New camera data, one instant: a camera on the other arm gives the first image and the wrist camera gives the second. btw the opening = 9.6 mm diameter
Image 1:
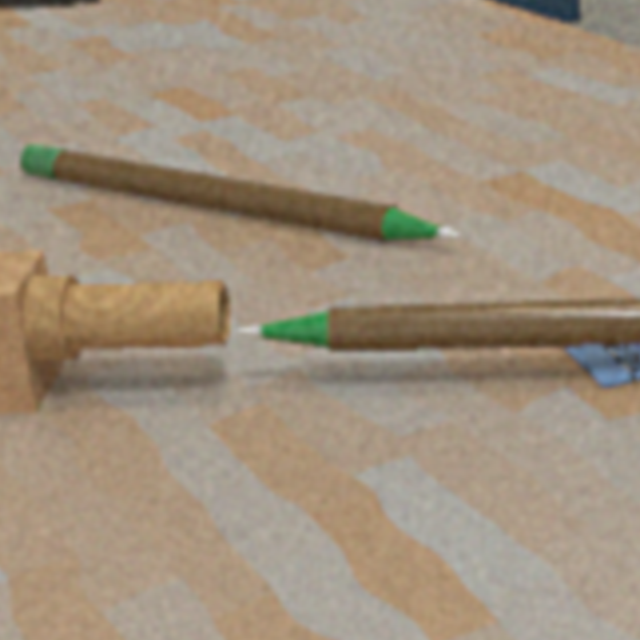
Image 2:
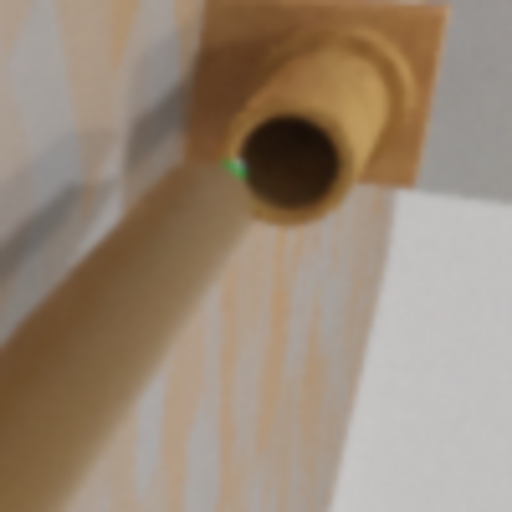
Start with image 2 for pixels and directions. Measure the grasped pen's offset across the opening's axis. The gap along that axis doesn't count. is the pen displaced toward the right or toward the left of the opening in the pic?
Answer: toward the left

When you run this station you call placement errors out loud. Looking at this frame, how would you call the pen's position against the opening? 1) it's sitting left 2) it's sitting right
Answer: 1

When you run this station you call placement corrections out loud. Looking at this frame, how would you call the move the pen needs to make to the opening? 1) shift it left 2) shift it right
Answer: 2
